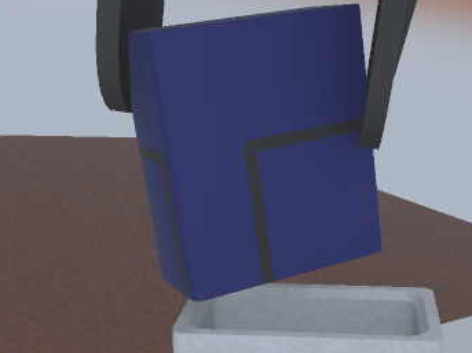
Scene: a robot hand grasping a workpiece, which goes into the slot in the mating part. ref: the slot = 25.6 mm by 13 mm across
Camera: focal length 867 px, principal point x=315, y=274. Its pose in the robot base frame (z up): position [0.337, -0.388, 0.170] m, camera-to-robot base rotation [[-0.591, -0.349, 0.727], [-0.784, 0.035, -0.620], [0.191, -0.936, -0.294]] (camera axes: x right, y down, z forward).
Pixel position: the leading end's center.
x=273, y=264
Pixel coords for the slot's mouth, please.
x=310, y=308
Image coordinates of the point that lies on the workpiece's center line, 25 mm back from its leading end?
x=244, y=53
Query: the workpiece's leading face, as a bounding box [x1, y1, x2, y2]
[159, 231, 386, 303]
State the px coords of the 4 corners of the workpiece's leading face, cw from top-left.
x=159, y=277, x=337, y=231, x=386, y=250, x=194, y=303
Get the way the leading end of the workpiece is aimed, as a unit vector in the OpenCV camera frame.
[0.11, 0.94, 0.32]
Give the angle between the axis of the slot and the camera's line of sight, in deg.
69°
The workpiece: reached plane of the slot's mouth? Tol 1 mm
No
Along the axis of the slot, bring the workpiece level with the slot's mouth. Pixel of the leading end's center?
x=273, y=300
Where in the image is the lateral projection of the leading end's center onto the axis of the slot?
x=311, y=271
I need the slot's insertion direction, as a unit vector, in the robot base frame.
[-0.09, -0.15, -0.98]
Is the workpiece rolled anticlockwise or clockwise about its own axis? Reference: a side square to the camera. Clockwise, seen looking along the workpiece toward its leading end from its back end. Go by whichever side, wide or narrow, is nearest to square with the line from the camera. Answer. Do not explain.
Anticlockwise
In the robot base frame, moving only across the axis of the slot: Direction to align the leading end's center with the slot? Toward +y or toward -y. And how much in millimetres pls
-y, 2.2 mm
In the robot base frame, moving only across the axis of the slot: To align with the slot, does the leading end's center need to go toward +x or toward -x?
-x
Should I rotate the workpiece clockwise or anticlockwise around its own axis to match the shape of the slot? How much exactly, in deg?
Clockwise, 31°
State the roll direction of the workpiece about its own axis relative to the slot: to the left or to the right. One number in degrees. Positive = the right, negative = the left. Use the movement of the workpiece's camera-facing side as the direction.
+31
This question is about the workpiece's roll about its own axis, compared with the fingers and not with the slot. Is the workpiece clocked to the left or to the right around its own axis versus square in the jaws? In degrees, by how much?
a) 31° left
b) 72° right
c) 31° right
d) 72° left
c
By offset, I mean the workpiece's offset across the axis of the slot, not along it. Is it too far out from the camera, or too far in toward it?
Too far out from the camera, 2.6 mm.
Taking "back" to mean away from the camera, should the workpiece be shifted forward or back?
forward
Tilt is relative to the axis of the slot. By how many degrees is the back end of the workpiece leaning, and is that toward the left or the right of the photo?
7°, toward the left.
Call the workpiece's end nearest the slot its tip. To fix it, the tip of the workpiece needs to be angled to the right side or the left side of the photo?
It needs to be angled to the left side.
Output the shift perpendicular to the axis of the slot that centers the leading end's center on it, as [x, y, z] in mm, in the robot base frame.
[-4.8, -2.2, 0.8]
